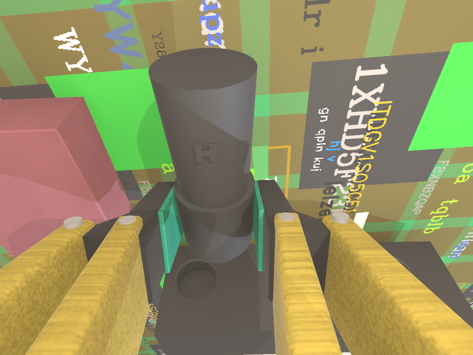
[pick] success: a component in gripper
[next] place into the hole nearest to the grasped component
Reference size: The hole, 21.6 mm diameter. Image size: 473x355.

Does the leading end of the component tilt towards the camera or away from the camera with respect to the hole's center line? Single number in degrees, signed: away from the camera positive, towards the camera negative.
0
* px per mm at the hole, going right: 1.9
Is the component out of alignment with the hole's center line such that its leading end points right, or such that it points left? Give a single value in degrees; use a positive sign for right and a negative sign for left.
0
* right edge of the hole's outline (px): (215,273)
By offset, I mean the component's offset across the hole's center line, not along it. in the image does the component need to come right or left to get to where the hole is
left
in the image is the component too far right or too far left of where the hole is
too far right
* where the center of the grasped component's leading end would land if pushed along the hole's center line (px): (222,271)
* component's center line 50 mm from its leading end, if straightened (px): (213,167)
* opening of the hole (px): (196,277)
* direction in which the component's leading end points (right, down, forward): [0.01, 0.73, 0.68]
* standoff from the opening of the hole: 24 mm
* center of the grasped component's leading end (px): (220,245)
